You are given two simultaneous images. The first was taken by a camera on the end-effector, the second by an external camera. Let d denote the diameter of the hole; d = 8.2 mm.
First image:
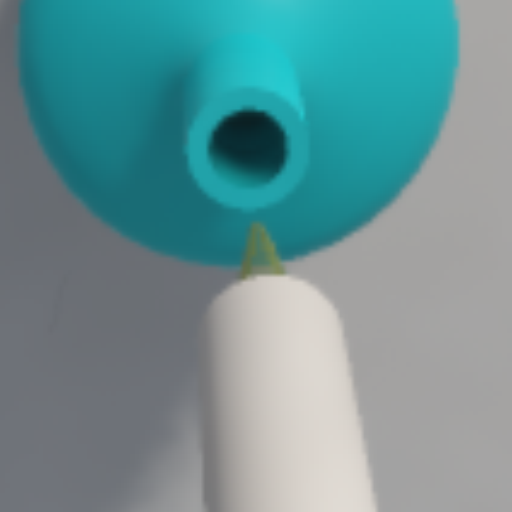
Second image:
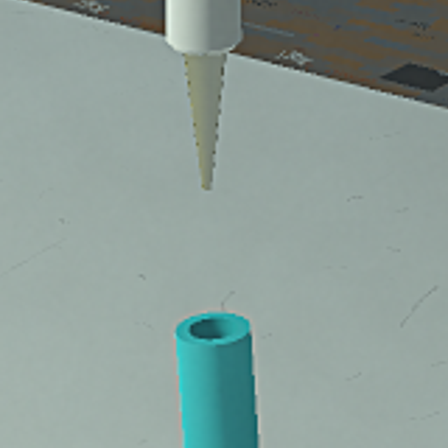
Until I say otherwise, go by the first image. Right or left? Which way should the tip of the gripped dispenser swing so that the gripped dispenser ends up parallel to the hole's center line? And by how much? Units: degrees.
0°
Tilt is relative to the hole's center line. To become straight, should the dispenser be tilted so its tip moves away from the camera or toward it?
It should be tilted so its tip moves away from the camera.
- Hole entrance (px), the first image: x=248, y=149
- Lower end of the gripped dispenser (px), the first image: x=257, y=229
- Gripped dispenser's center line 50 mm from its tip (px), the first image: x=286, y=483
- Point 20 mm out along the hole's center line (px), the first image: x=254, y=204
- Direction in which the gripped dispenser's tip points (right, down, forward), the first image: [-0.02, -0.52, 0.86]
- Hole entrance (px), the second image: x=212, y=328
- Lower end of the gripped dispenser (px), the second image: x=206, y=188
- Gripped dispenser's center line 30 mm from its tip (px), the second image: x=203, y=13
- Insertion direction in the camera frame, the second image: [0.07, 0.95, 0.31]
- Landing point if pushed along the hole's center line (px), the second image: x=216, y=326
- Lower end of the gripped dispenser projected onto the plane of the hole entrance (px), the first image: x=249, y=158
